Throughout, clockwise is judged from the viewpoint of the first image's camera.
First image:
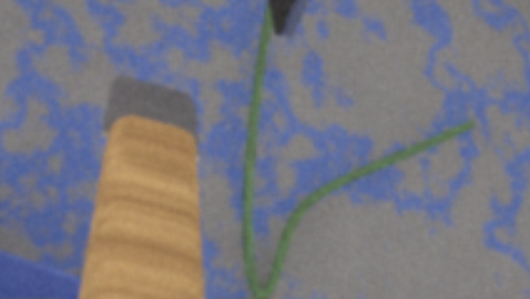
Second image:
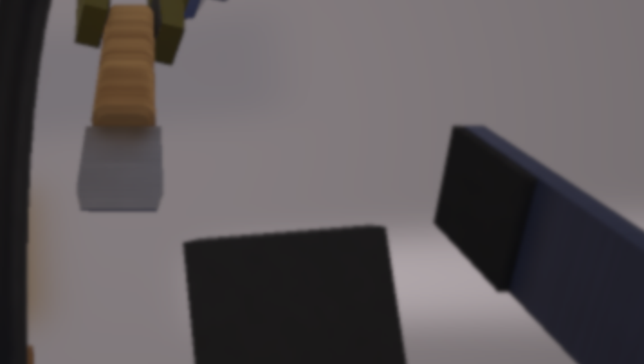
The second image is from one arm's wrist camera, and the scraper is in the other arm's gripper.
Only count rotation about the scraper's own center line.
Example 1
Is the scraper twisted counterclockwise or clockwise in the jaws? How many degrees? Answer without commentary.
16 degrees clockwise
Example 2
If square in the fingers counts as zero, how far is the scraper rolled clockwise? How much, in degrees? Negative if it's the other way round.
+16
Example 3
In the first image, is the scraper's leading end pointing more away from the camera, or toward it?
away
